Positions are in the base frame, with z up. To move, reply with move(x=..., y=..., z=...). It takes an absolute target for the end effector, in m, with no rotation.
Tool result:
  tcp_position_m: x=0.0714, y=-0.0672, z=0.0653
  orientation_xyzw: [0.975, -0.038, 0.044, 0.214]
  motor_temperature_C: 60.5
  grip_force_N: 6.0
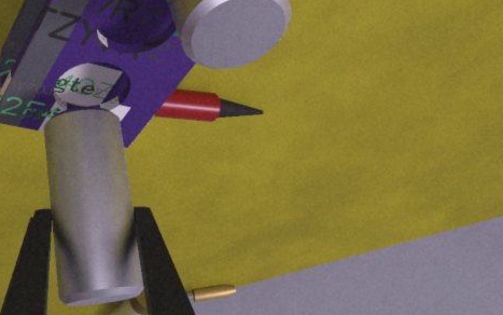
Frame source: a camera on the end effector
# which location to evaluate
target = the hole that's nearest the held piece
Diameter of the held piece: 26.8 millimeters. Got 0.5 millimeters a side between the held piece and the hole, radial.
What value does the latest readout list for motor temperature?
60.5 C
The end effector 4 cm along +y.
move(x=0.0714, y=-0.0272, z=0.0653)
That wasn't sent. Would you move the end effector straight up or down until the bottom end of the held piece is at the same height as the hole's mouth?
move(x=0.0714, y=-0.0672, z=0.0549)
